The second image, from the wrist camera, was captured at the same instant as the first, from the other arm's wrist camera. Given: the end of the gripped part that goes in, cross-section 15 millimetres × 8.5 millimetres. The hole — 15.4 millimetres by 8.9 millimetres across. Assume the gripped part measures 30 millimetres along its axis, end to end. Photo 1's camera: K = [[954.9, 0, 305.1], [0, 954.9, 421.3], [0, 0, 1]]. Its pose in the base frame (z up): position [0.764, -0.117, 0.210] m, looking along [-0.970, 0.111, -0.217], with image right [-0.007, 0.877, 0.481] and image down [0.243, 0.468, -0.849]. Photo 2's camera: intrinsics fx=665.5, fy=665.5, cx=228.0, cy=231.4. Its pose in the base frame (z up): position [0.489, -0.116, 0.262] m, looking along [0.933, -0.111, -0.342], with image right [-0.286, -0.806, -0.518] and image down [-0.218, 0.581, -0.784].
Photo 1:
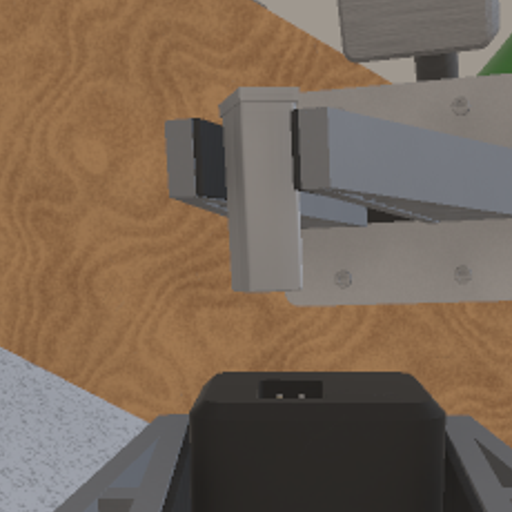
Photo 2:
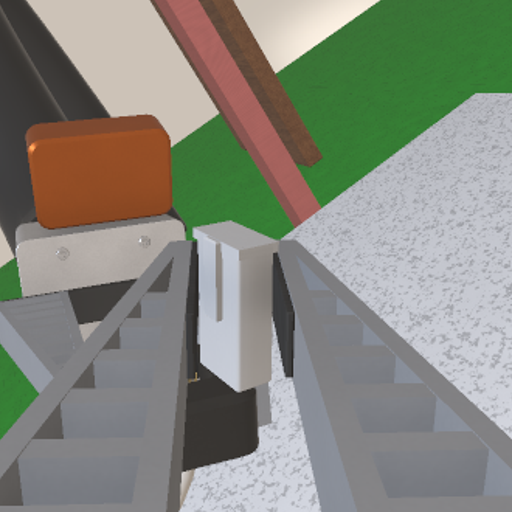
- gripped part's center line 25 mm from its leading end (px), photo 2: x=234, y=257
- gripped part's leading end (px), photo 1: x=266, y=290
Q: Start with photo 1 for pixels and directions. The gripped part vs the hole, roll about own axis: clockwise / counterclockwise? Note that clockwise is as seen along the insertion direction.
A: counterclockwise
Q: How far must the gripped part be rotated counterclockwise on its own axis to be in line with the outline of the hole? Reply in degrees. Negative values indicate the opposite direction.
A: -15
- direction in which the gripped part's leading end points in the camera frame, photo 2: [0.00, 0.95, 0.30]
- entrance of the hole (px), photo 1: x=290, y=388
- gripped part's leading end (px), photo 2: x=234, y=371
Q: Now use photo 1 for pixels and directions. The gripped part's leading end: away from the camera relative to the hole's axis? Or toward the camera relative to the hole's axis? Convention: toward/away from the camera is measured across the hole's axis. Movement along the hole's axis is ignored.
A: away
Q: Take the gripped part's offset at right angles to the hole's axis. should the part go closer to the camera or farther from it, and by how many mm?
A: closer to the camera, 27 mm
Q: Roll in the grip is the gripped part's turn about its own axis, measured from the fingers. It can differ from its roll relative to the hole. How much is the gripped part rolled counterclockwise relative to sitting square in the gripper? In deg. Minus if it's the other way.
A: +32
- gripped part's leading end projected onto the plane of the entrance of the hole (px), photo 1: x=266, y=361
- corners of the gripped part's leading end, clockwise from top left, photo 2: x=198, y=362, x=232, y=351, x=273, y=381, x=237, y=393
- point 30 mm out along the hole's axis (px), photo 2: x=177, y=251
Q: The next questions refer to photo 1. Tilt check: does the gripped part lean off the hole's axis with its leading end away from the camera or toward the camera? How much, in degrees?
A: toward, 2 degrees
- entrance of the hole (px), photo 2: x=187, y=366
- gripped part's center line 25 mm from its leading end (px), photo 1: x=258, y=128
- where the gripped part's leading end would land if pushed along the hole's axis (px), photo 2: x=237, y=419
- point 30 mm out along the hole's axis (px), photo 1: x=291, y=158
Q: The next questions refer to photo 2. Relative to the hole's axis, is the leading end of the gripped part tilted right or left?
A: left
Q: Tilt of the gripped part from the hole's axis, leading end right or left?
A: left
